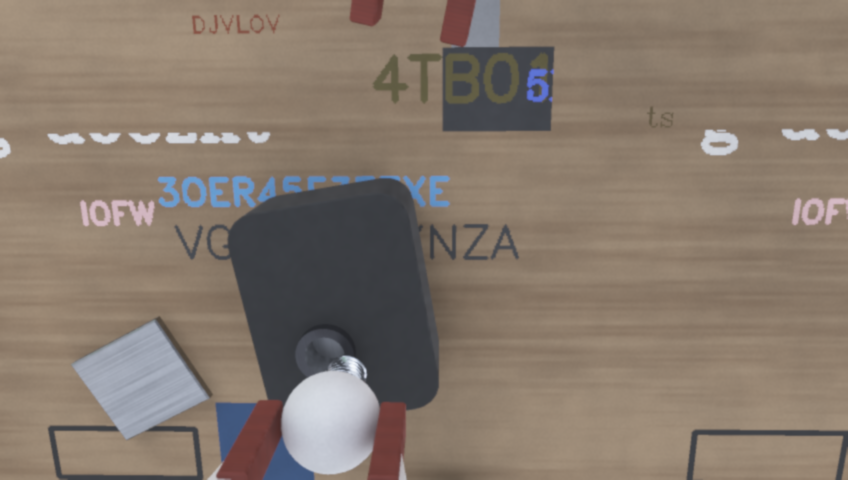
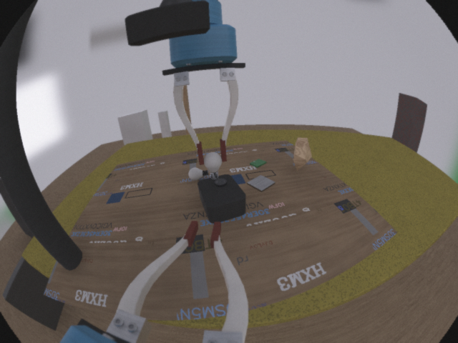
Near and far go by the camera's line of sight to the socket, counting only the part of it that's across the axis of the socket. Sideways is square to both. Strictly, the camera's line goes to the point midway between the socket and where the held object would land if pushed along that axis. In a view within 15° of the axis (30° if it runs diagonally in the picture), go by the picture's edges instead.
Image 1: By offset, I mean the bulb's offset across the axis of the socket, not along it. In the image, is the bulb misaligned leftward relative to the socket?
No
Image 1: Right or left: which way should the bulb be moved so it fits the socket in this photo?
left
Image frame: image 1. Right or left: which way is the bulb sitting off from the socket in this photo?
right
